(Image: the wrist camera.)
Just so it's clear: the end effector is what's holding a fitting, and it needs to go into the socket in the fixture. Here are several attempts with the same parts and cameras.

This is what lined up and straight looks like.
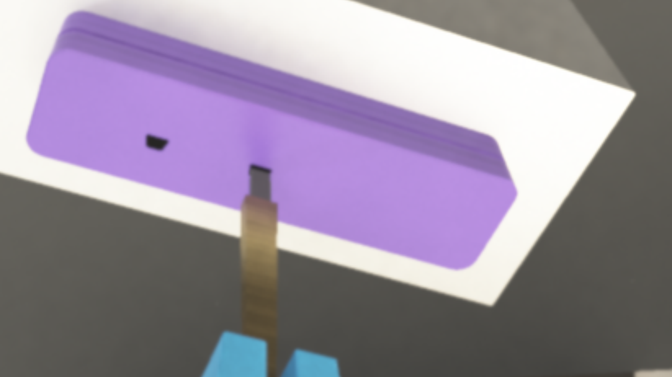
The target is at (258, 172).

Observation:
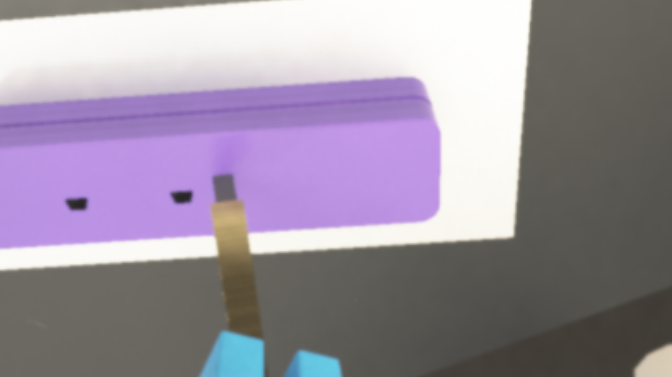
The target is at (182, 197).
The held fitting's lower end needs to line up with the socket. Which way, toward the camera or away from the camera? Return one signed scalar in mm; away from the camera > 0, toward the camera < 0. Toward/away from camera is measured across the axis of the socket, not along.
5.4
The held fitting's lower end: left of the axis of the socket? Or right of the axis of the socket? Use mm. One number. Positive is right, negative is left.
7.5
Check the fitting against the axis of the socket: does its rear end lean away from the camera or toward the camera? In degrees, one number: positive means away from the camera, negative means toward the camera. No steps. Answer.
-2
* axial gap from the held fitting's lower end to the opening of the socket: 0.4 mm

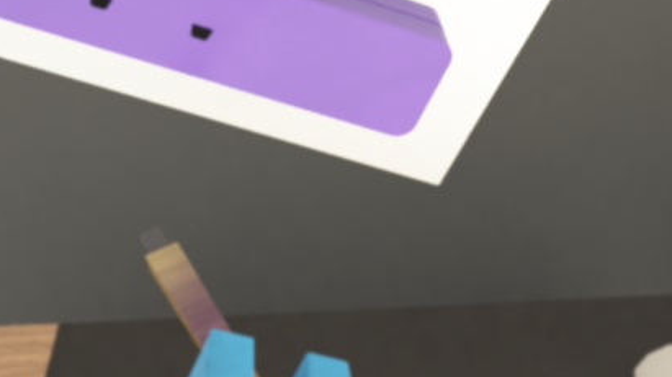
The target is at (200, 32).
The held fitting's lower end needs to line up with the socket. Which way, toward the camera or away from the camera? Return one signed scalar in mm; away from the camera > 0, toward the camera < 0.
-31.5
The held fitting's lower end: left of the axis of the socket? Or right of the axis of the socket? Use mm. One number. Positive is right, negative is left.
-3.9
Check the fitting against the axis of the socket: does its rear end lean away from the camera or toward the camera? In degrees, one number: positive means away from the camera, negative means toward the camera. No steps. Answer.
-19
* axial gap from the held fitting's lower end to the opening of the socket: 24.7 mm

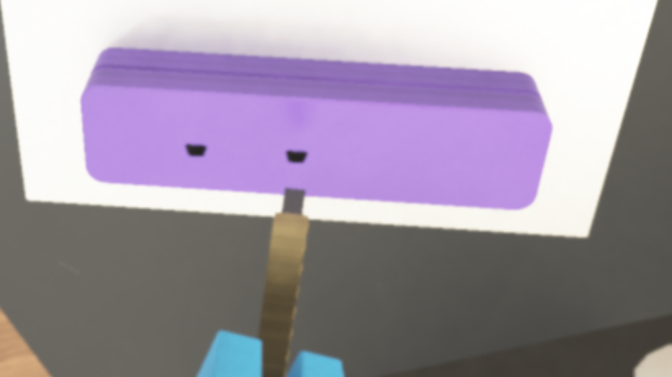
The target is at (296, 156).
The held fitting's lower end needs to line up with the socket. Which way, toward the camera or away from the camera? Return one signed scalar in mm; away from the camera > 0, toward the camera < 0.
0.1
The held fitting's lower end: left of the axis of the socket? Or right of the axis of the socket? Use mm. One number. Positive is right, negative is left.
0.0
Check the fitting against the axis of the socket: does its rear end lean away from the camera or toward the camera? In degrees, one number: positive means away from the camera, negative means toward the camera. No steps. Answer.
-5
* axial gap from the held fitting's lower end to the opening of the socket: 11.6 mm

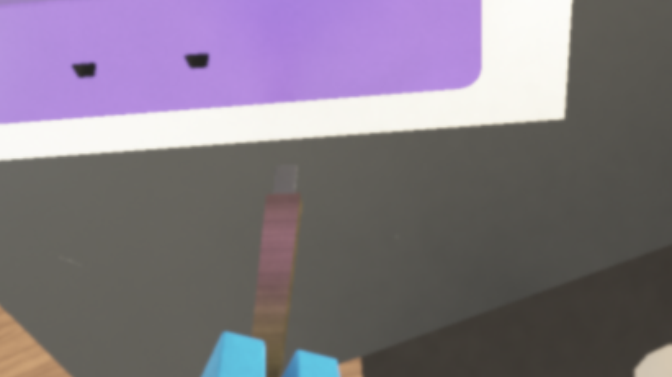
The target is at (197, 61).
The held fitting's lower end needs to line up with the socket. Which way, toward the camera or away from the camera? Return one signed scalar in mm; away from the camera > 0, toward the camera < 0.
-22.2
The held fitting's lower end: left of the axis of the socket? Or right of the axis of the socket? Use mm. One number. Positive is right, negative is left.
18.2
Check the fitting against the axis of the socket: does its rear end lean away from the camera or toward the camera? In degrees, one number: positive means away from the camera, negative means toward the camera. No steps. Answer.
2
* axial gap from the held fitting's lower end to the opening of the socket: 0.7 mm

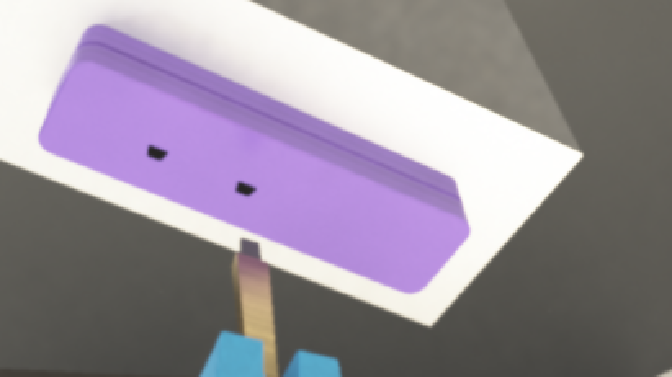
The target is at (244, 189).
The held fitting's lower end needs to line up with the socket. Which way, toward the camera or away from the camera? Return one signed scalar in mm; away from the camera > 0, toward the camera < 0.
-0.4
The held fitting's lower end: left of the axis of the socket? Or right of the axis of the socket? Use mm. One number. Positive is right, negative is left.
1.0
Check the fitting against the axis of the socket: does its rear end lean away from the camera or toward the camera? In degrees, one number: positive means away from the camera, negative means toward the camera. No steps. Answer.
-19
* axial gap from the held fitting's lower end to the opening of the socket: 16.2 mm

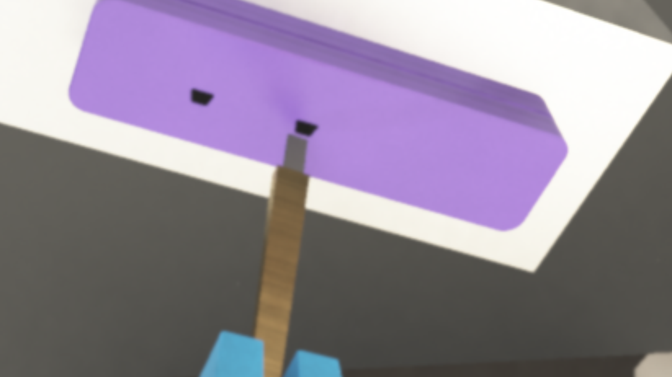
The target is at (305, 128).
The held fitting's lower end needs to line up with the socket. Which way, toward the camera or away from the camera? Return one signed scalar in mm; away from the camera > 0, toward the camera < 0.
-0.2
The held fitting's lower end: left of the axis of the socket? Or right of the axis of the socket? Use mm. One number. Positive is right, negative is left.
-1.9
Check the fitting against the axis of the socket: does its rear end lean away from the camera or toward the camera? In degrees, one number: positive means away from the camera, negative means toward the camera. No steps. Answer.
10
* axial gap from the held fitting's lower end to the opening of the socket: 3.3 mm
